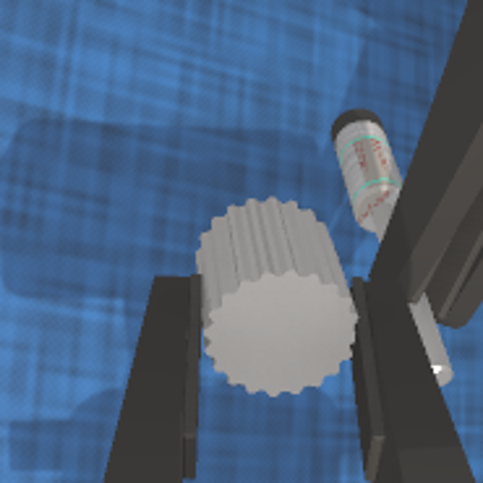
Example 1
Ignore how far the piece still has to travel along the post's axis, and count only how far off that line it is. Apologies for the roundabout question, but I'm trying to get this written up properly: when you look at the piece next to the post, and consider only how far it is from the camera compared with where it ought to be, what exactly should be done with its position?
Move it farther from the camera

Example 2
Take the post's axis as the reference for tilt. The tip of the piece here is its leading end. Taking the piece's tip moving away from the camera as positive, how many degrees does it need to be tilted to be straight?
-7°

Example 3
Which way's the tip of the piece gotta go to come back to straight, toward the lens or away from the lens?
Toward

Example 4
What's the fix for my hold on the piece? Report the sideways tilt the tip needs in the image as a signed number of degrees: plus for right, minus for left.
3°

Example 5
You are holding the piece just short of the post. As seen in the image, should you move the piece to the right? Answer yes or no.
Yes

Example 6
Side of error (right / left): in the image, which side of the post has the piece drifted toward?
Left

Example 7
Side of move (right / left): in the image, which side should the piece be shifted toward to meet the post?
Right
